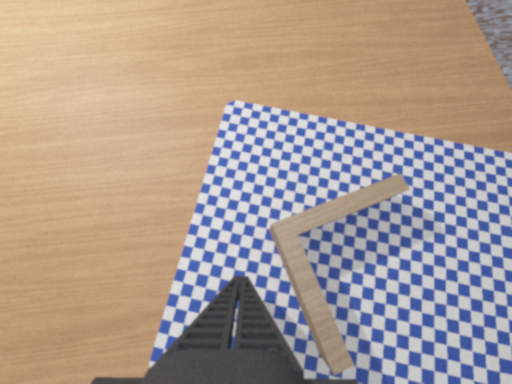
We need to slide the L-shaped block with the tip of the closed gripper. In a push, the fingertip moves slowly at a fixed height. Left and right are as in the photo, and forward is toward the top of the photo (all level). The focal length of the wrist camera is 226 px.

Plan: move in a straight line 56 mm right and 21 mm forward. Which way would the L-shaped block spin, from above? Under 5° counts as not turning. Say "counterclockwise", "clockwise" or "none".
none

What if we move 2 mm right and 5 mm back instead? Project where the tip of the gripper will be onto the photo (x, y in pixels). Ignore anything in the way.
(243, 287)

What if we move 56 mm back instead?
(239, 364)

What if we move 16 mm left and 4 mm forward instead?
(220, 275)

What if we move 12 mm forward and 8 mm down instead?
(241, 263)
